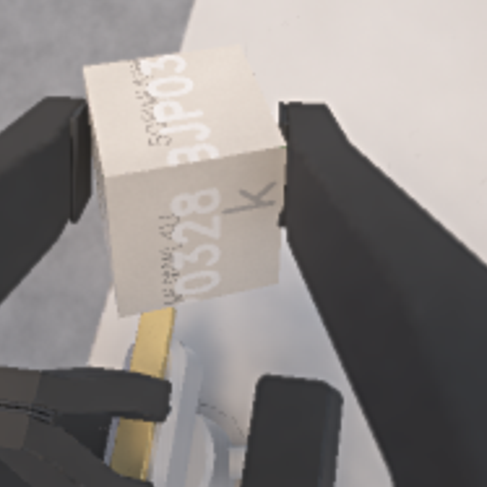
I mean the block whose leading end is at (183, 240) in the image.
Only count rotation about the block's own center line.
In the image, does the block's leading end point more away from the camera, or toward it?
Away
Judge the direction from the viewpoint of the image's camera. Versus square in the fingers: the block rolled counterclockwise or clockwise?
Counterclockwise
